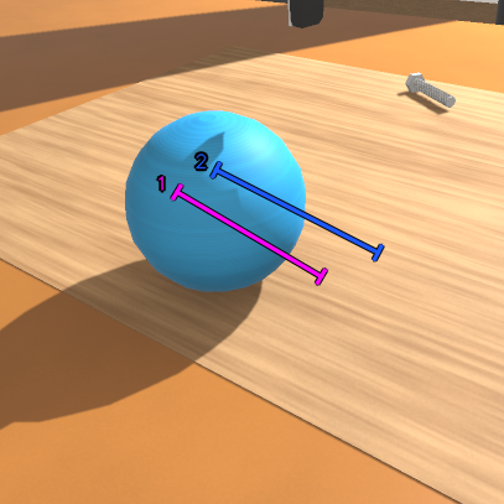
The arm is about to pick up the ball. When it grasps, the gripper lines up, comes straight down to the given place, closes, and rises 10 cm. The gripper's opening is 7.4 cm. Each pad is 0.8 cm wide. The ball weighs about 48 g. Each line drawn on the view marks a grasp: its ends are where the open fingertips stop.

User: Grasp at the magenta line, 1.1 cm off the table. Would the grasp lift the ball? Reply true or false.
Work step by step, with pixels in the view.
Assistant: Open fingertips: [176, 192] and [321, 276]
Way in: clear.
The fingers overlap it by 4.2 cm from their tips.
Width at the pads: 5.1 cm
Once gripped, the pads press on it about 10° from head-on.
Weight: about 48 g
Center of mass: [217, 202], 1.0 cm horizontally from the middle of where it's gripped
The pads can hold that.
Answer: true
